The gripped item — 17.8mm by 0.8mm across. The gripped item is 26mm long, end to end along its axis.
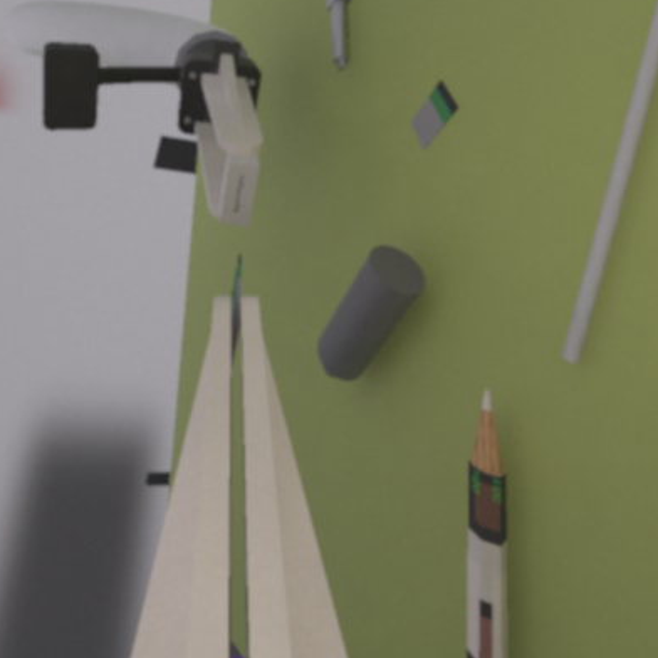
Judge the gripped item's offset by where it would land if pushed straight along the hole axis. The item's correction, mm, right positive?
1.7 mm

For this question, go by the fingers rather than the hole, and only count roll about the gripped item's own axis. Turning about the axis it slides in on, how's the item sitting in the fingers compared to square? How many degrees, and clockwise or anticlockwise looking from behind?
9 degrees clockwise

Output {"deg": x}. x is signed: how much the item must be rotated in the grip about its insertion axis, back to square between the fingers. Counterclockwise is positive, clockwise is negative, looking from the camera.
{"deg": 9}
